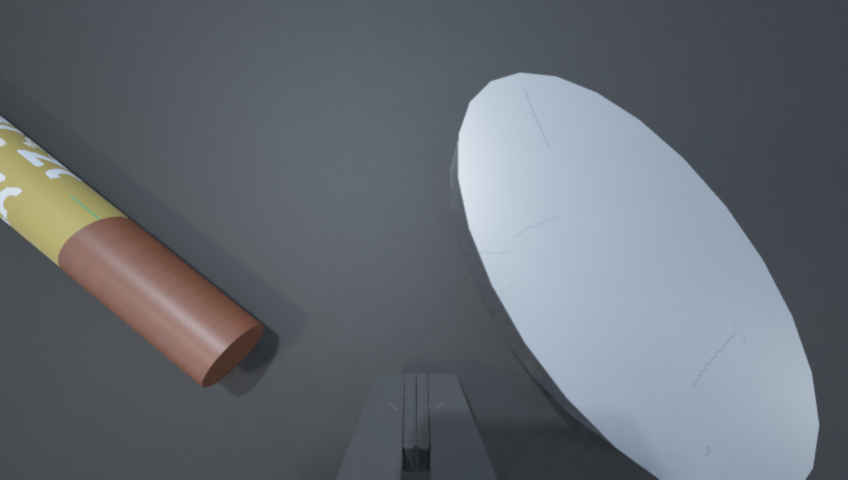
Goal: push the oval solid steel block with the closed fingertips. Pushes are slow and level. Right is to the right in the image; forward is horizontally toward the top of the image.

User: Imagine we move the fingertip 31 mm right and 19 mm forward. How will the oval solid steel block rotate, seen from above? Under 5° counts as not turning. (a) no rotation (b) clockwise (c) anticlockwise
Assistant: a
